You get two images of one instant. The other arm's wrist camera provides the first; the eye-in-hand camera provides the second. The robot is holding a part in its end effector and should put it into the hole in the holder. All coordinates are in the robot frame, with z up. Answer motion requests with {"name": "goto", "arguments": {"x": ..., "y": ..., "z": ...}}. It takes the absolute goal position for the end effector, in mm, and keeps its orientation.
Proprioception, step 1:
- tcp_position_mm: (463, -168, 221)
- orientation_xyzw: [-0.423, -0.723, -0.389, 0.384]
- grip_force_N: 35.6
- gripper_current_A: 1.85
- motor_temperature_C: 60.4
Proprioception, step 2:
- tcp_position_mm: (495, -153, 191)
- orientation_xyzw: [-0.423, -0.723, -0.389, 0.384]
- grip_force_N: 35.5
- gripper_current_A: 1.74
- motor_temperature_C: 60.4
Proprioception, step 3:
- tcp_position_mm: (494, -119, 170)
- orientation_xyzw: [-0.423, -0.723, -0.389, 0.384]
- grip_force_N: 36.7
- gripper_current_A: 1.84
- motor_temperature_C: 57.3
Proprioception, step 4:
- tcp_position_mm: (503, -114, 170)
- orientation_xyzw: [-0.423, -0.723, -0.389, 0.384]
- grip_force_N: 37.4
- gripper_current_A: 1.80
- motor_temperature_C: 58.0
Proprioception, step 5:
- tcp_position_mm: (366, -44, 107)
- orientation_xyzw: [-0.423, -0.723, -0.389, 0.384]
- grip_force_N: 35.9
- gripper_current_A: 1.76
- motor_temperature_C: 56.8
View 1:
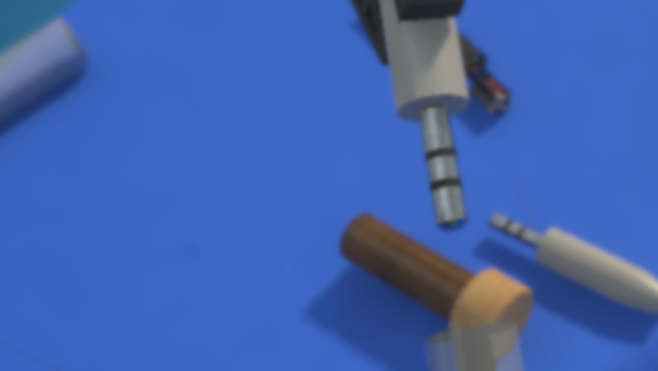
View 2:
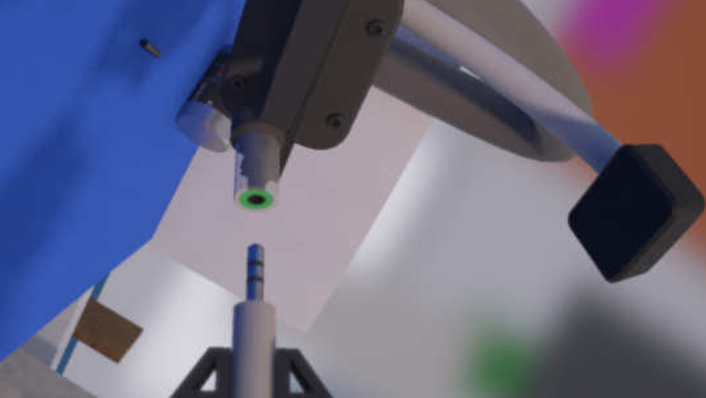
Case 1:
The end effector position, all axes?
(366, -44, 107)

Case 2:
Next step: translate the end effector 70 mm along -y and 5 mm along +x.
{"name": "goto", "arguments": {"x": 371, "y": -114, "z": 107}}

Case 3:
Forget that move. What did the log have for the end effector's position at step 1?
(463, -168, 221)
